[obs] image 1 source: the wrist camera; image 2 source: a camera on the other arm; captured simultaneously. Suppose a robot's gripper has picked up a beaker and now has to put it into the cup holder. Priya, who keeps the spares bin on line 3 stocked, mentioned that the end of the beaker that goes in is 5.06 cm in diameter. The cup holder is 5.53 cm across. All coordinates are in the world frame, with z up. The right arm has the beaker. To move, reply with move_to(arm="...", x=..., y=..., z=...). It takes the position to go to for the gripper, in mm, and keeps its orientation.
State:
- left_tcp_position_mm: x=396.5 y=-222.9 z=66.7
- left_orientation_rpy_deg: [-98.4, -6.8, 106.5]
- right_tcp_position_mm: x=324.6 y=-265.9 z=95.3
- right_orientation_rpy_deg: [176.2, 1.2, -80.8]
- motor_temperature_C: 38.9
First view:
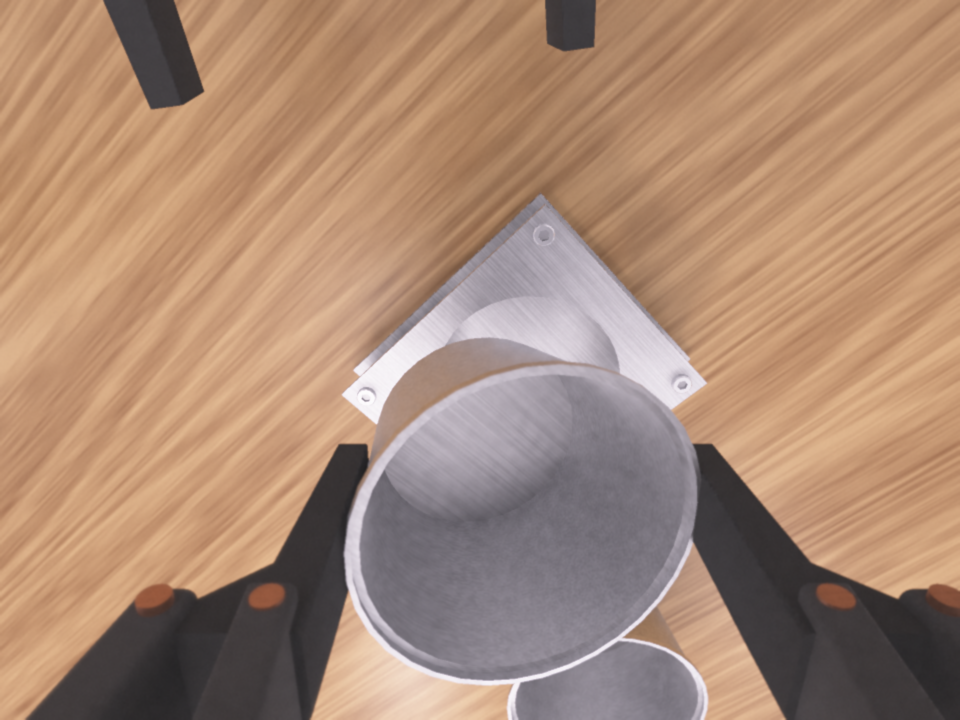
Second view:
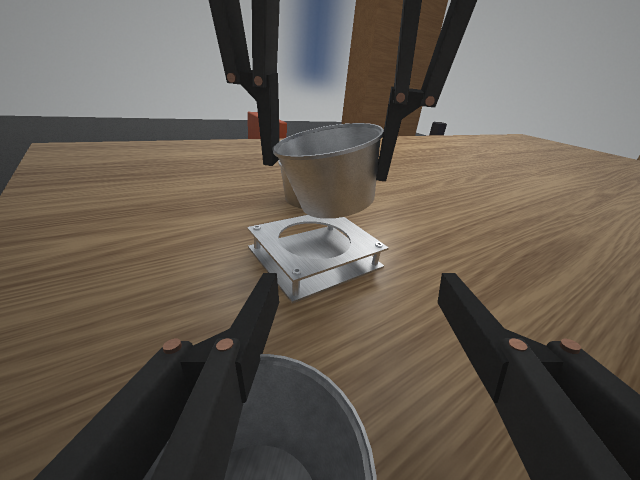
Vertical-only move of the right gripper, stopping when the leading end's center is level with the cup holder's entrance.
move_to(arm="right", x=324.6, y=-265.9, z=59.7)
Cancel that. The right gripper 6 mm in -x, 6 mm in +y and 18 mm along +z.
move_to(arm="right", x=318.6, y=-259.9, z=113.3)
